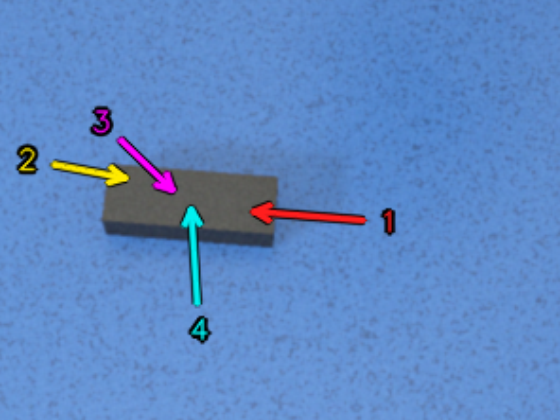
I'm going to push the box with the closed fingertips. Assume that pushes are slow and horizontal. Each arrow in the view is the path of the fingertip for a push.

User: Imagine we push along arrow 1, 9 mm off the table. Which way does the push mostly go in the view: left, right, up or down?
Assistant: left

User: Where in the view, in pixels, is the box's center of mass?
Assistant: [191, 206]

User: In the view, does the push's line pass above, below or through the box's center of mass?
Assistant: Through it

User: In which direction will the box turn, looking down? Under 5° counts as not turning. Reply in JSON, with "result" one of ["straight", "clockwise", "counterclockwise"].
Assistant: {"result": "straight"}
